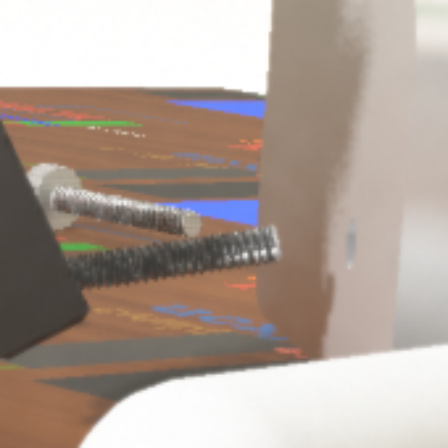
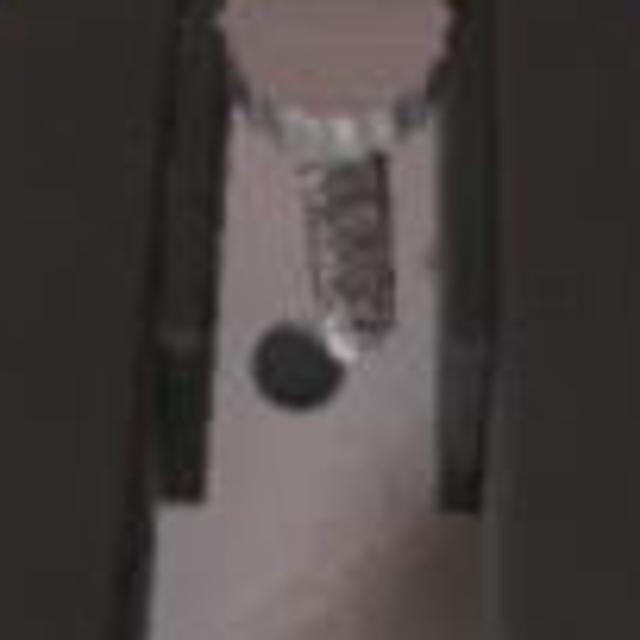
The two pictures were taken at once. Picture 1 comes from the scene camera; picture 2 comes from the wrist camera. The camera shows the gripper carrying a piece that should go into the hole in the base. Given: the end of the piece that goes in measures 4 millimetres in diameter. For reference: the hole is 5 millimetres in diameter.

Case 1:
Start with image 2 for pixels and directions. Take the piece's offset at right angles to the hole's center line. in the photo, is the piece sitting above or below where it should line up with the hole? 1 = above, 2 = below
1
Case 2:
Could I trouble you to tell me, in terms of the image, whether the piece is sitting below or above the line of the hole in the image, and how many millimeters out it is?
Above, 0.7 mm
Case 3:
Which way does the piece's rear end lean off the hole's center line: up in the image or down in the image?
Up
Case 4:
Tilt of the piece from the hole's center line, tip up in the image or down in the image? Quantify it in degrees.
11 degrees down
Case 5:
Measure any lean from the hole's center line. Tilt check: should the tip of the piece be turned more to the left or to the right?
left
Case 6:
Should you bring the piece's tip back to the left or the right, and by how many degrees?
The left, 3°
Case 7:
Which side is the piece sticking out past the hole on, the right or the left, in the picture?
right
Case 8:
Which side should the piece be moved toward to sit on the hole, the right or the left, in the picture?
left
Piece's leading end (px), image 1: (275, 243)
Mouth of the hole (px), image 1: (351, 243)
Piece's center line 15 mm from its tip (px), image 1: (131, 265)
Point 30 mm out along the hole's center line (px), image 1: (55, 226)
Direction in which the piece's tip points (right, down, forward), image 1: [0.96, -0.19, 0.22]
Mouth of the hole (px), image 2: (298, 365)
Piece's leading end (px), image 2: (357, 325)
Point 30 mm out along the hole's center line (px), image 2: (297, 239)
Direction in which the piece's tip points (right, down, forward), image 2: [0.04, 0.44, 0.90]
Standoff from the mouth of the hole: 0.0072 m
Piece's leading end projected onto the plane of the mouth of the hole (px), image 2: (355, 352)
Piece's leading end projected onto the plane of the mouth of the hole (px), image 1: (345, 248)
